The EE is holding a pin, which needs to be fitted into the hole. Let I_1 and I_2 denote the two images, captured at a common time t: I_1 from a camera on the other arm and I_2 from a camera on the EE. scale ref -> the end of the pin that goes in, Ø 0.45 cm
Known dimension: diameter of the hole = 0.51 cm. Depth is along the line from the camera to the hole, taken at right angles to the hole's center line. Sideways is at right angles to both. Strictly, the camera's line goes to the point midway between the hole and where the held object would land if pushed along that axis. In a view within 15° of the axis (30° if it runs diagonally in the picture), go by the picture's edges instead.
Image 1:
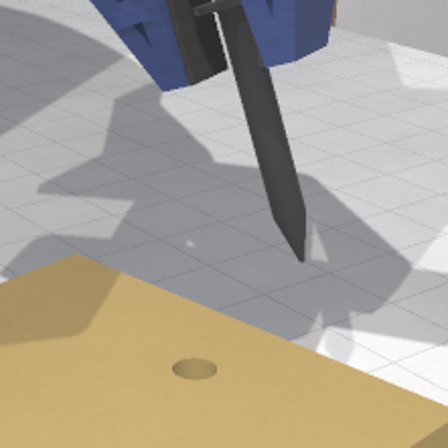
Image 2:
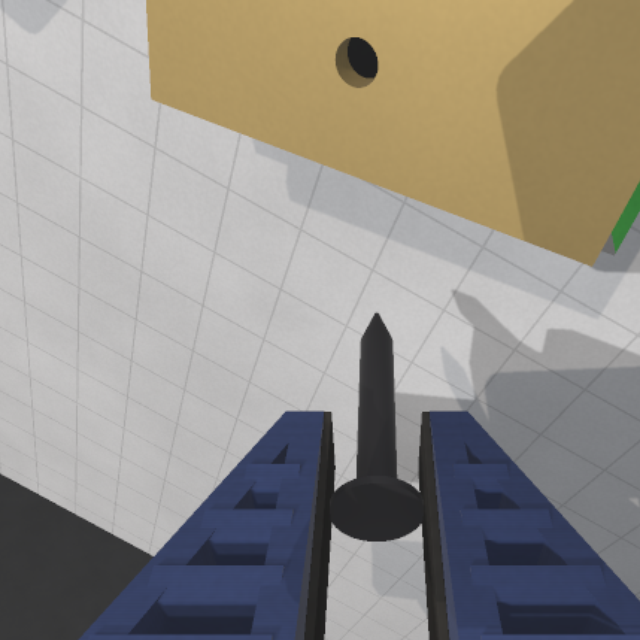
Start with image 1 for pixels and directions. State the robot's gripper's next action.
Swing the pin's back end 17.2° right and 9.1° towards the camera, pivoting on its tip. Move the pin 12.5 mm left and 30.5 mm towards the camera. Then push it straight in.
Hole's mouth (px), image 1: [194, 368]
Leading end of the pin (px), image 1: [302, 261]
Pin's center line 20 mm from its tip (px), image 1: [263, 117]
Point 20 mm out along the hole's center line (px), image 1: [197, 202]
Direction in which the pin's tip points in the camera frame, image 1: [0.29, 0.93, 0.24]
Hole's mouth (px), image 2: [356, 63]
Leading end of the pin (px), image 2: [376, 314]
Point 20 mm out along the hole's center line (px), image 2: [276, 123]
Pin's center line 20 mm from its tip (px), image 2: [376, 409]
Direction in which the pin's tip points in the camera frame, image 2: [0.00, -0.68, 0.73]
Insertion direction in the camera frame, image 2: [0.33, -0.64, 0.69]
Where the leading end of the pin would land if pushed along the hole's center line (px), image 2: [377, 313]
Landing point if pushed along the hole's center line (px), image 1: [302, 263]
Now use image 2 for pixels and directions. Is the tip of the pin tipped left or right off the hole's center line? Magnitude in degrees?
15.7° left
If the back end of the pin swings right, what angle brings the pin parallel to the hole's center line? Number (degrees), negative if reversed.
-15.7
